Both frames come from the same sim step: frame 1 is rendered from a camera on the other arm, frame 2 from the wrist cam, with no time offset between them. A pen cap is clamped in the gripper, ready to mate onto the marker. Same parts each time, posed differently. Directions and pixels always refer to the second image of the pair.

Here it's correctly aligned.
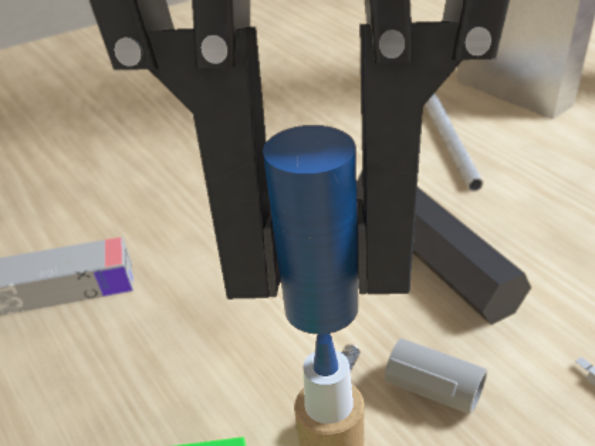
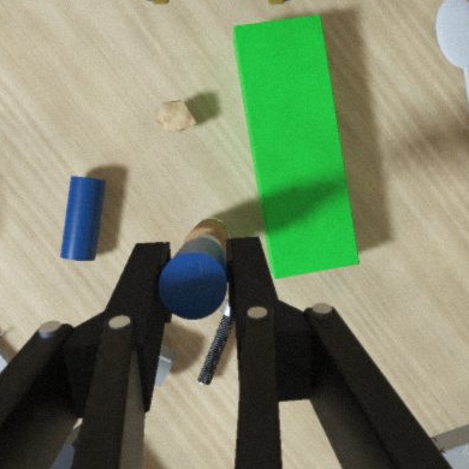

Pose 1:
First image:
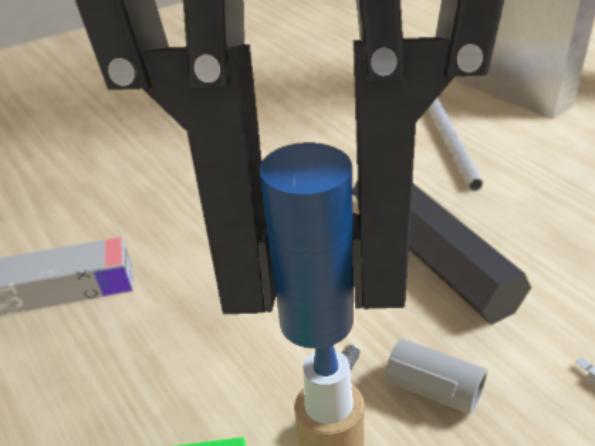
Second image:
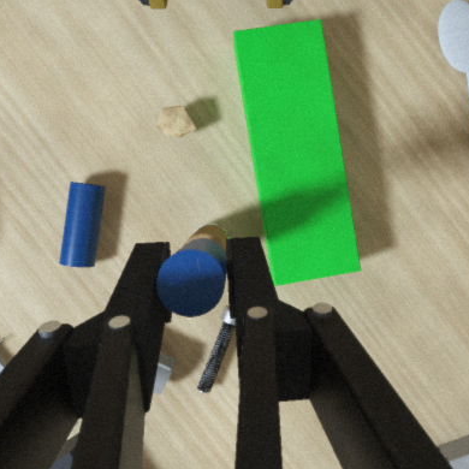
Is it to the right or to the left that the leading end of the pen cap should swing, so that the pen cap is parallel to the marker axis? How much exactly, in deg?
1 degree left
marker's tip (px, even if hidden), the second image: (200, 266)
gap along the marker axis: 7.8 mm
